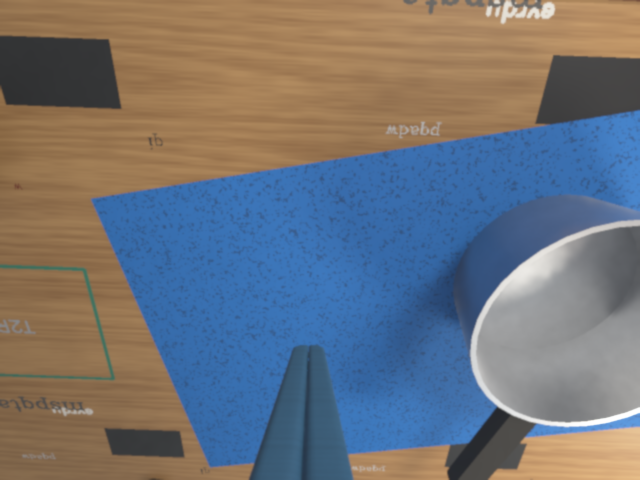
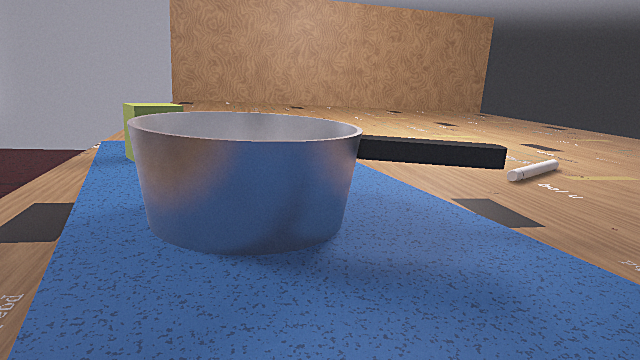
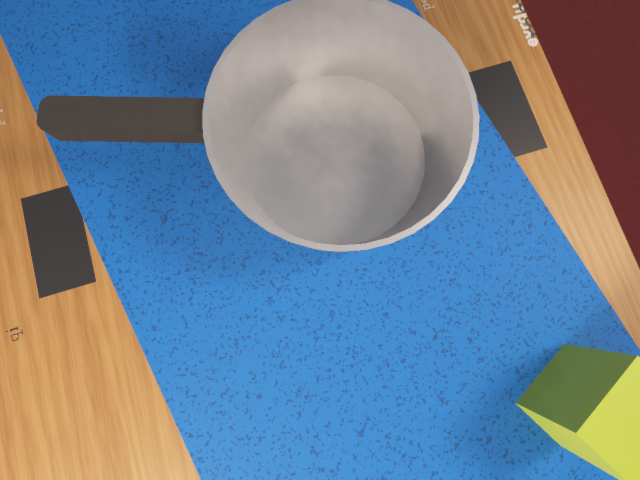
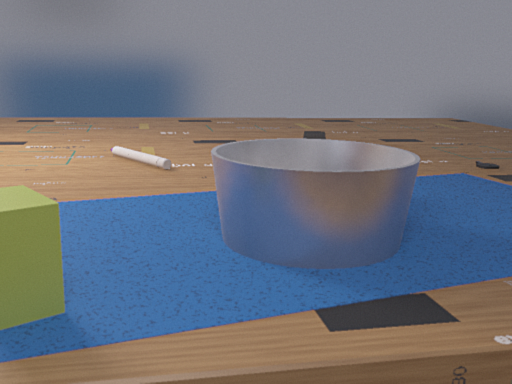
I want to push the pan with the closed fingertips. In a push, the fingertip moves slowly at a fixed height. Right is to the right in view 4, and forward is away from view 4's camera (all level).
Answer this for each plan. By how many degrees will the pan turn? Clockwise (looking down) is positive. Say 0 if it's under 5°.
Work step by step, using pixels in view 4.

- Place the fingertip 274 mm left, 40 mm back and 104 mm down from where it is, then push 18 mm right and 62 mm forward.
Center of mass: (311, 205)
Path: (193, 181) to (225, 165)
Looking along the push, its line passes 63 mm left of the center of mass.
Pushing on the left turns it clockwise.
Answer: 16
